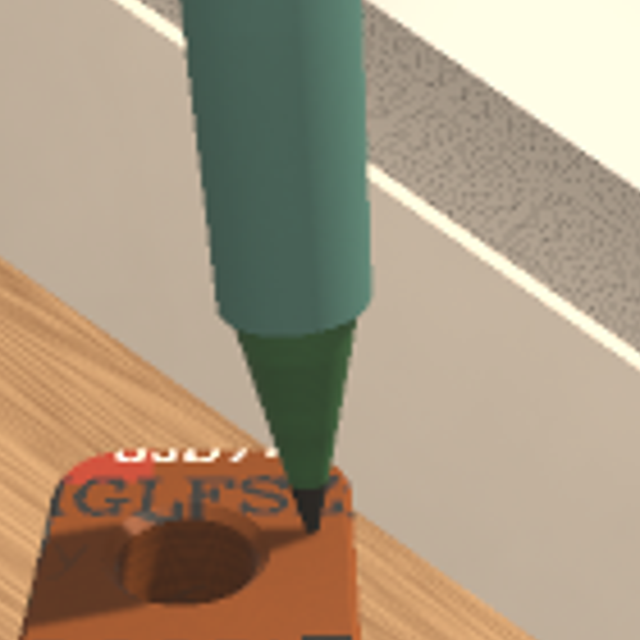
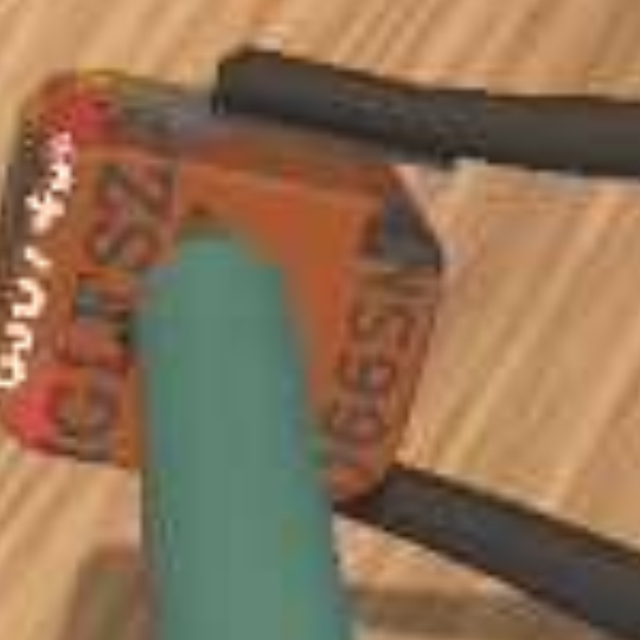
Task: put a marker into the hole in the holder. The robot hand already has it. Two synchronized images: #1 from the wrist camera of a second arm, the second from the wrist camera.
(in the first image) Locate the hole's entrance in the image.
(185, 551)
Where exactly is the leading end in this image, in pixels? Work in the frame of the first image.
(312, 530)
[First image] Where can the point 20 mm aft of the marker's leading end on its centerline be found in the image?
(295, 320)
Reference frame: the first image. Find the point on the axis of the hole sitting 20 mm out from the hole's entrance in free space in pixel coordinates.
(171, 345)
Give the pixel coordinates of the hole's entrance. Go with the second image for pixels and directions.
(201, 339)
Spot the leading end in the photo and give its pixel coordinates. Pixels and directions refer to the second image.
(198, 211)
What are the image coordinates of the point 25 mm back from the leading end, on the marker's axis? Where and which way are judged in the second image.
(212, 327)
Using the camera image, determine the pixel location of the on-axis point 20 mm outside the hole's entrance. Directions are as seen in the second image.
(223, 423)
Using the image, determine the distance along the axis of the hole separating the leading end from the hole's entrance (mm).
0.2
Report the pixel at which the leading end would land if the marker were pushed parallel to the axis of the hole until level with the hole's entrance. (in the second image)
(198, 211)
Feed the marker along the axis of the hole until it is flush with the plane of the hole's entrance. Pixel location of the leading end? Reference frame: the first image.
(312, 531)
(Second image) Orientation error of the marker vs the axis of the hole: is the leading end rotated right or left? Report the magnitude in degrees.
4 deg right
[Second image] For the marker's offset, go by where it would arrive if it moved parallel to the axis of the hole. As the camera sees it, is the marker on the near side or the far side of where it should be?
the near side
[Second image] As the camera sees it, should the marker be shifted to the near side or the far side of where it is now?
the far side
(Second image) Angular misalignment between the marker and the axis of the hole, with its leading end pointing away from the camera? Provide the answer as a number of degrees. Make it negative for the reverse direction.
-3
